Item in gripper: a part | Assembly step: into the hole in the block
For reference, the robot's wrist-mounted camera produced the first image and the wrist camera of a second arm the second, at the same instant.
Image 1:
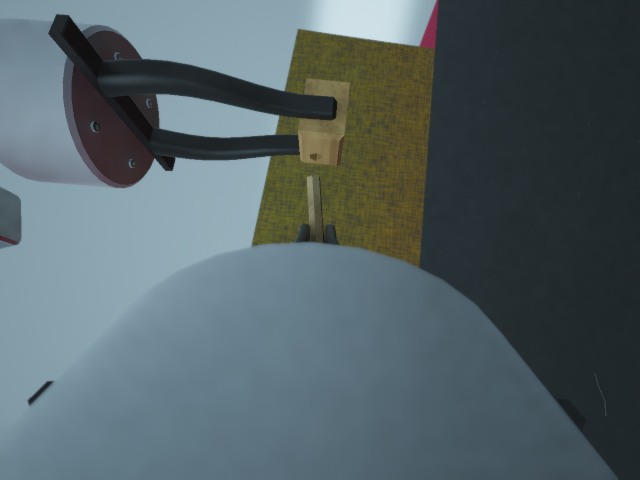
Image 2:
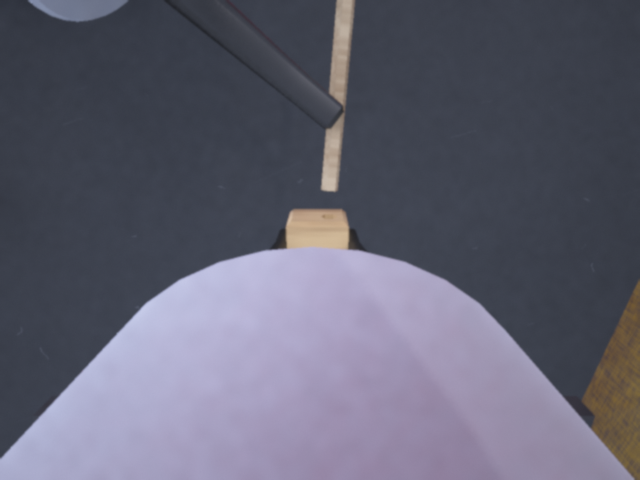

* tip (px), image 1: [313, 177]
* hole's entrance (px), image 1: [316, 157]
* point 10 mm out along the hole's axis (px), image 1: [314, 173]
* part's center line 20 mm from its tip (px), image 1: [315, 213]
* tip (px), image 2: [329, 190]
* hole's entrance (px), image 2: [329, 216]
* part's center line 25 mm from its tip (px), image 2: [334, 134]
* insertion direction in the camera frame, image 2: [0.00, 0.93, 0.37]
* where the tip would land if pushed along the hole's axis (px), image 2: [329, 216]
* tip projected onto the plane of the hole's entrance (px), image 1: [316, 157]

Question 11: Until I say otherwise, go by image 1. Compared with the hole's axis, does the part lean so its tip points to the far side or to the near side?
near side

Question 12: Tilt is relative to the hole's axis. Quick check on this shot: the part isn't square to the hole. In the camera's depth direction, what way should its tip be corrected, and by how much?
Away from the camera, 4°

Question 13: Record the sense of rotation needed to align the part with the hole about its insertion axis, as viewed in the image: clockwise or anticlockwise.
clockwise

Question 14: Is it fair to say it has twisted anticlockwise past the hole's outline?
Yes

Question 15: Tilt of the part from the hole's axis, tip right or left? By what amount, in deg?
11° left

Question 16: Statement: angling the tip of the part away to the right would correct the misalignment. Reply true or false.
true

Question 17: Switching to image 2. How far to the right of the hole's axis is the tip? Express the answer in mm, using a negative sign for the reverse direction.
0

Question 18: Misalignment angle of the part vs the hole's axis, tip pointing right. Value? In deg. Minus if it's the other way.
-4

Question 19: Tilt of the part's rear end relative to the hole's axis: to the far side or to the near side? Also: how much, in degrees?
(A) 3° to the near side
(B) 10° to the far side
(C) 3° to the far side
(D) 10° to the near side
B
